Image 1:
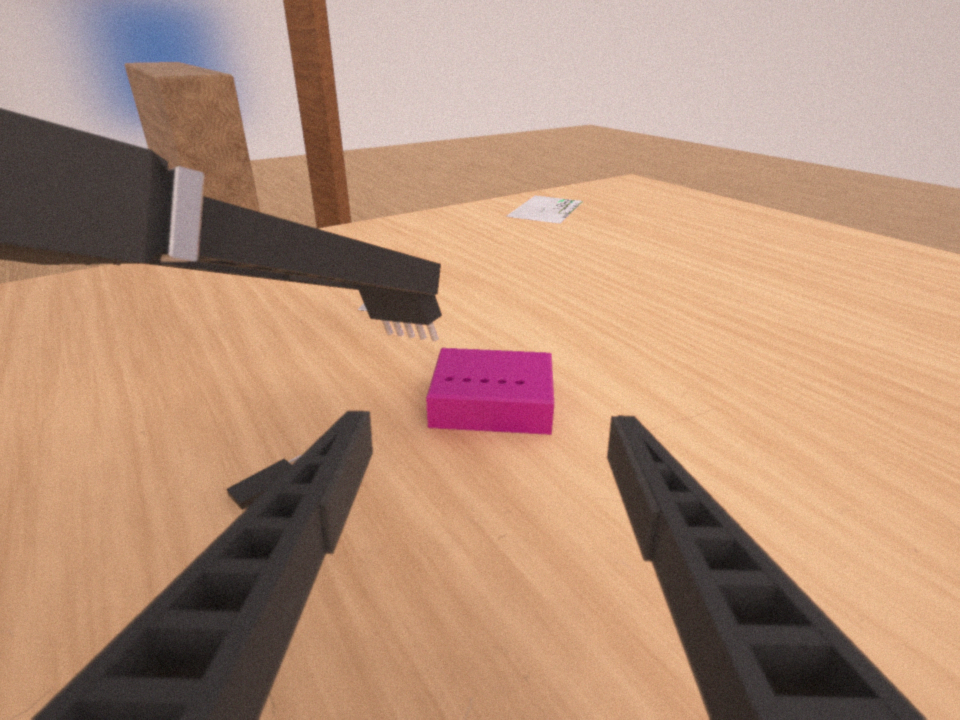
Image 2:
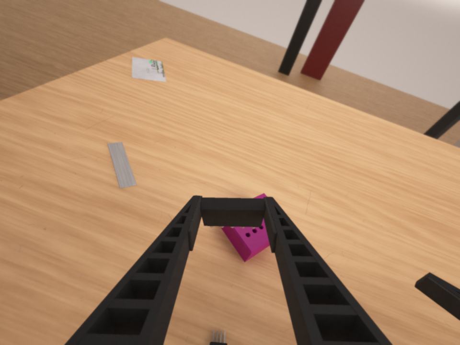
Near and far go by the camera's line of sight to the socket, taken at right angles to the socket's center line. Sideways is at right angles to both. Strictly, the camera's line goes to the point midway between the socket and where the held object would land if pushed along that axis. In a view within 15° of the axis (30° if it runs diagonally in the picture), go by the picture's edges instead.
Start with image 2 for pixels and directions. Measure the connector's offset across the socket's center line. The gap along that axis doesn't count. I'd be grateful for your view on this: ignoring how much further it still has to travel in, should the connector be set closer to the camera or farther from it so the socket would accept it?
farther
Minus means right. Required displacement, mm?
-20.3 mm
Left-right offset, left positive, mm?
20.3 mm
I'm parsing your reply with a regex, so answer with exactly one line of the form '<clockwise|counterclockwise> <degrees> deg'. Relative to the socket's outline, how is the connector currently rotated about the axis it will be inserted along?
clockwise 36 deg
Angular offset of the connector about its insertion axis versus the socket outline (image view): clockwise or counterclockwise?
clockwise
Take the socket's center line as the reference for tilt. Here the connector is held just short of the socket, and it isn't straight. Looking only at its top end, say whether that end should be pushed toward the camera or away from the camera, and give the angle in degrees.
Away from the camera, 14°
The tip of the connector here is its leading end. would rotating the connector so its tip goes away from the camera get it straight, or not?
no
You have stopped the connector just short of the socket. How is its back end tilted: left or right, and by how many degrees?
Left, 9°
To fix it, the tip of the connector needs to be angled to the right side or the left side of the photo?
It needs to be angled to the left side.
